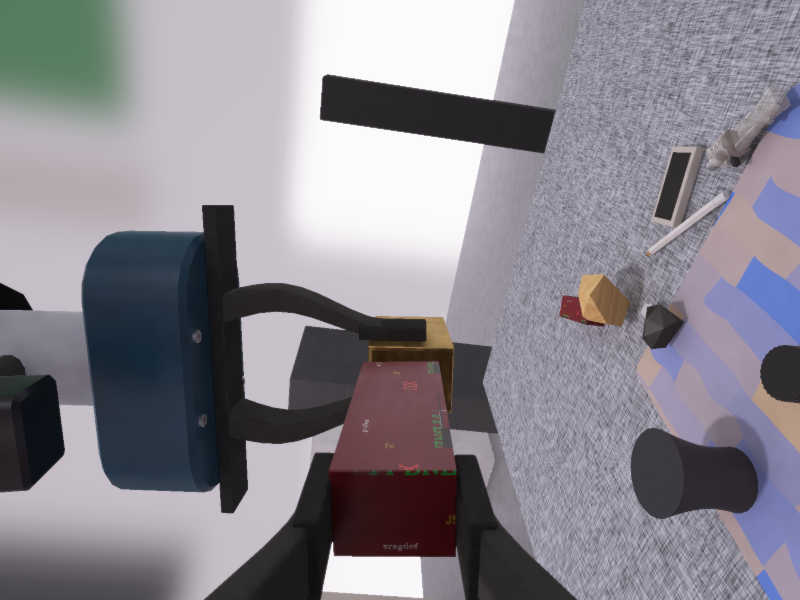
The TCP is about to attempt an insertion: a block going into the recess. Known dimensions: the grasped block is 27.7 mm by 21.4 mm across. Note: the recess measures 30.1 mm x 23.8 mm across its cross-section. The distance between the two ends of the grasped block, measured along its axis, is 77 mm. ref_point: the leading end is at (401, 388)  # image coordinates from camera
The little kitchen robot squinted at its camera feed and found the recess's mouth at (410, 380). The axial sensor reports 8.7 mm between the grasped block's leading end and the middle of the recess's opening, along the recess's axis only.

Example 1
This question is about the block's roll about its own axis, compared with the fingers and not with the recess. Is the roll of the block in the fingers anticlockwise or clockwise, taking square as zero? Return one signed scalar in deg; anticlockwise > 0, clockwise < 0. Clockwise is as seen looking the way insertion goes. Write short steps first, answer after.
Across its leading end, its midline runs from (364, 389) to (438, 388)
Square in the fingers, that would run from (364, 388) to (438, 389)
So it's rolled about 2° anticlockwise
Final answer: 2
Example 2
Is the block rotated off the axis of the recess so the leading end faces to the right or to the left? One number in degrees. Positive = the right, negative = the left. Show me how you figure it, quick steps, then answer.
Leading end at (401, 388)
50 mm back along its center line: (397, 455)
If it were straight, that would be at (400, 455)
The difference has a component of 3.5 px to the left
At about 3.65 px/mm, that's 3.5 / 3.65 = 1.0 mm
Its rear end leans asin(1.0 / 50) = 1° that way, so its leading end points to the right
Final answer: 1
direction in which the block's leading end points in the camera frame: [0.03, -0.20, 0.98]
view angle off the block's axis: 21°
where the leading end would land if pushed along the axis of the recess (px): (401, 380)
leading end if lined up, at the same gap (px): (410, 388)
